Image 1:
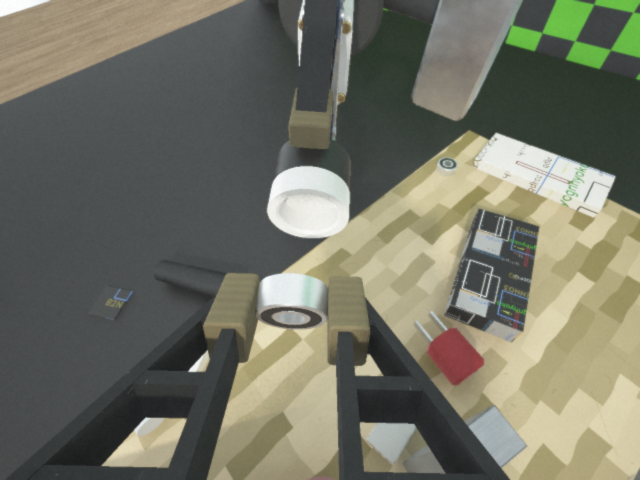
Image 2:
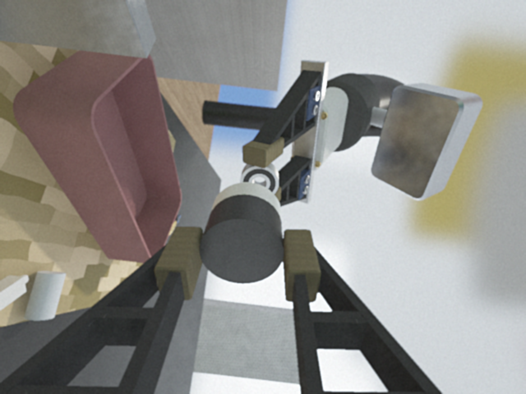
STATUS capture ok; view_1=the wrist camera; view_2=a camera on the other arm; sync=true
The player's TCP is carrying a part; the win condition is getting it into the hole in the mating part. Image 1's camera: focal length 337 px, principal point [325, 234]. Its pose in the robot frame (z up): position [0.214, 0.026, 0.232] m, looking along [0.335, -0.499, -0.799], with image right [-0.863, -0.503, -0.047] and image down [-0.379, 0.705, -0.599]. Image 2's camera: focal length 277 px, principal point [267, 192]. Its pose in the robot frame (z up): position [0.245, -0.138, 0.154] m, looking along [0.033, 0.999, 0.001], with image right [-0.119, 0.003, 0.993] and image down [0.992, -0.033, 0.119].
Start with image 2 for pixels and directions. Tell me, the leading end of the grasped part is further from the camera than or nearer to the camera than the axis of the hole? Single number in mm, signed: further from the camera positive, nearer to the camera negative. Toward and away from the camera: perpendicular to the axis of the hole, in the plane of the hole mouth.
1

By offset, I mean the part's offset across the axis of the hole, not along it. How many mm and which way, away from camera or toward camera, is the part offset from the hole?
1 mm away from the camera.

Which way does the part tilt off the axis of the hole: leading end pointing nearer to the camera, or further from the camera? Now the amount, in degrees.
Further, 1.8°
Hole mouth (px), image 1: [308, 215]
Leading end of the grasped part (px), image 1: [294, 289]
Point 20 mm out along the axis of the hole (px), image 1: [301, 270]
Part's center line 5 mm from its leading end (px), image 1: [292, 306]
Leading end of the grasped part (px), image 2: [259, 183]
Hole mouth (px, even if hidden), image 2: [246, 212]
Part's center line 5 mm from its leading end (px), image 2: [259, 178]
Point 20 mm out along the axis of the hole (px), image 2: [250, 188]
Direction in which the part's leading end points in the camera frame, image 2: [0.00, 0.50, -0.86]
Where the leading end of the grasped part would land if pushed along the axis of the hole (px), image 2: [257, 215]
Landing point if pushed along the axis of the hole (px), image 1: [304, 208]

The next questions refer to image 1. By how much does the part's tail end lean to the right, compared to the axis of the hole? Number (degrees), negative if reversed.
1.8

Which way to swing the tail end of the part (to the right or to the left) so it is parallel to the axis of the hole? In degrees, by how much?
Left, 1.8°
